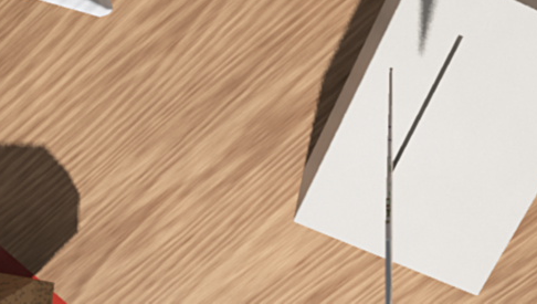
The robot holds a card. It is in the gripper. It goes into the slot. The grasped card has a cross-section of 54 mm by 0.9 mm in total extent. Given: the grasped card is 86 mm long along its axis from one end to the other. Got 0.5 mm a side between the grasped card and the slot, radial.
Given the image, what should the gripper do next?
Roll the card 25.3 degrees clockwise, as seen from its rear end. Move the card 0.0118 m to the right and 0.0027 m away from the viewer. Then guide it straight in.
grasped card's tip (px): (391, 154)
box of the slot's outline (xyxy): [388, 35, 462, 171]
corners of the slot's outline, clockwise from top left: (457, 35), (462, 37), (393, 171), (388, 169)
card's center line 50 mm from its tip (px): (389, 253)
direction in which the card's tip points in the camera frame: [0.02, -0.32, 0.95]
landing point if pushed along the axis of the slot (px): (389, 100)
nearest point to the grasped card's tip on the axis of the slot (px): (432, 159)
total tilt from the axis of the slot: 1.6 degrees
